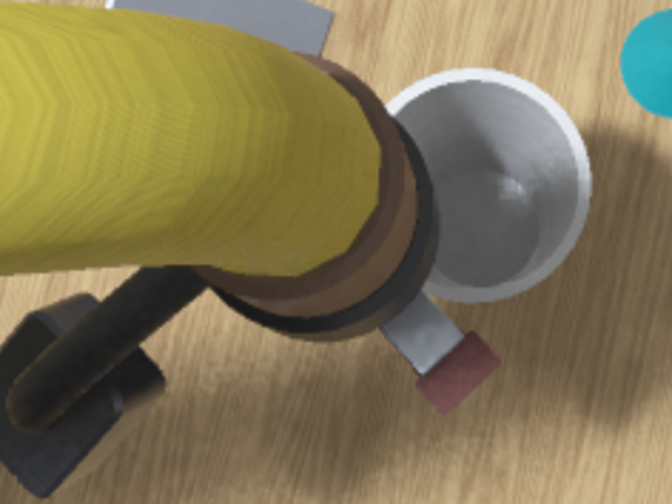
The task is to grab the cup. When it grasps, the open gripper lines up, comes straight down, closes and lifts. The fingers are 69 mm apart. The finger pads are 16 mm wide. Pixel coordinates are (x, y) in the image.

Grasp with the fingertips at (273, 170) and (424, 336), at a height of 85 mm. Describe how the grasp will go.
A finger catches its edge, and pushes it aside.
